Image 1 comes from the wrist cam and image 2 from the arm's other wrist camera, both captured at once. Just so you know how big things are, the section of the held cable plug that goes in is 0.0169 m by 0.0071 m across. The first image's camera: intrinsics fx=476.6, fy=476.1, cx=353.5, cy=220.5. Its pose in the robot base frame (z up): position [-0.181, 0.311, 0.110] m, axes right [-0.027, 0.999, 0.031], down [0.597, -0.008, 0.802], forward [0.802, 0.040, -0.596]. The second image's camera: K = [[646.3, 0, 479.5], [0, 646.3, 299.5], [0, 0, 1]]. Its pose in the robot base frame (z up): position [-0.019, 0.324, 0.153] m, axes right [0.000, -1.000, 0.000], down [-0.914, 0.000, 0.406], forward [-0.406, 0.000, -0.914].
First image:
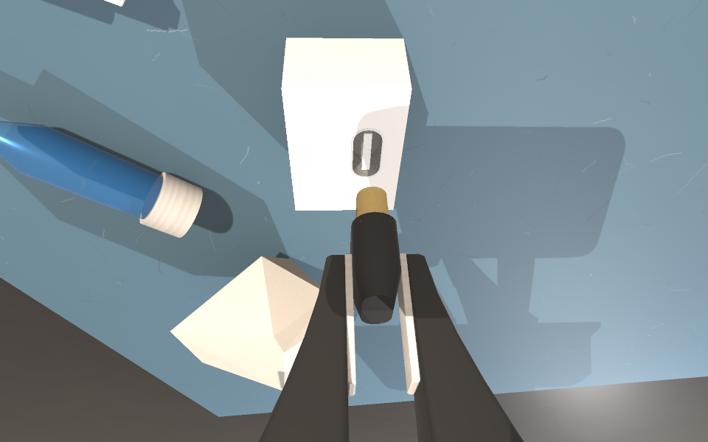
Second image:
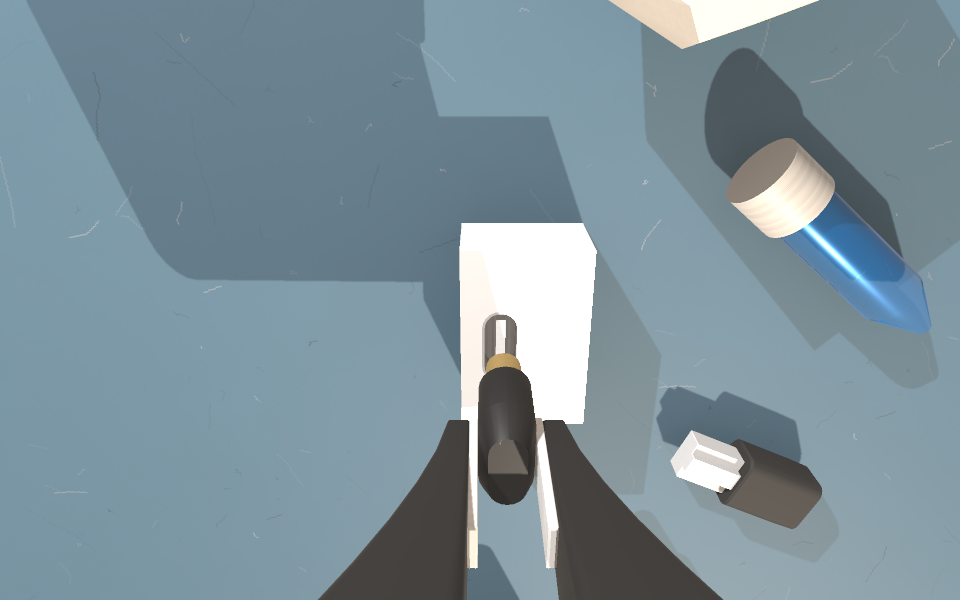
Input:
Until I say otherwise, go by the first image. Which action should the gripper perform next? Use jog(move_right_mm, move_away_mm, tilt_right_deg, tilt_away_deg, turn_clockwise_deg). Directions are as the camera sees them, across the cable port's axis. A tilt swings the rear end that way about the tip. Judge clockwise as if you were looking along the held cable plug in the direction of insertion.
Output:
jog(0.0, -0.1, 0, 0, 0)
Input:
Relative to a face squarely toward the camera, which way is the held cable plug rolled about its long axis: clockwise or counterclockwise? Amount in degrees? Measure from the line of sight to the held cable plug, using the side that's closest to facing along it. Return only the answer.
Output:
Clockwise, 6 deg
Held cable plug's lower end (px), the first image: (370, 208)
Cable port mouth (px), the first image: (366, 154)
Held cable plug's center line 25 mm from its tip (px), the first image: (376, 301)
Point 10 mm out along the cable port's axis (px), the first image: (368, 183)
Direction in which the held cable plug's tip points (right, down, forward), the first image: [-0.03, -0.80, 0.59]
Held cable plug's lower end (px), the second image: (503, 388)
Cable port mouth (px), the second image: (500, 347)
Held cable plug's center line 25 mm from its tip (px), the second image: (507, 465)
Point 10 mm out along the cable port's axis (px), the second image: (501, 369)
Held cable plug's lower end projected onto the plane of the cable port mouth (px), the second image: (500, 347)
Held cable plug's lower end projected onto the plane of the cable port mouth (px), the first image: (366, 154)
